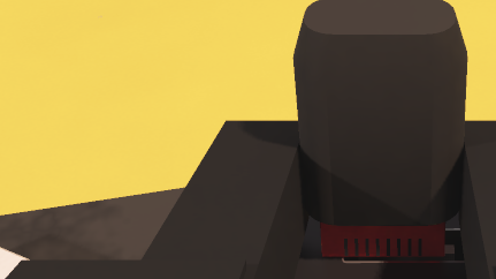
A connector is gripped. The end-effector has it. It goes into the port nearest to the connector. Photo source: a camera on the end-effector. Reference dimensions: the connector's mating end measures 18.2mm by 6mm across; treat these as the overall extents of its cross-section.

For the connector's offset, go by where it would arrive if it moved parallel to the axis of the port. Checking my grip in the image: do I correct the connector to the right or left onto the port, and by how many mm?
Right, 3.4 mm

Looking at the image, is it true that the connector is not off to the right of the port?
Yes
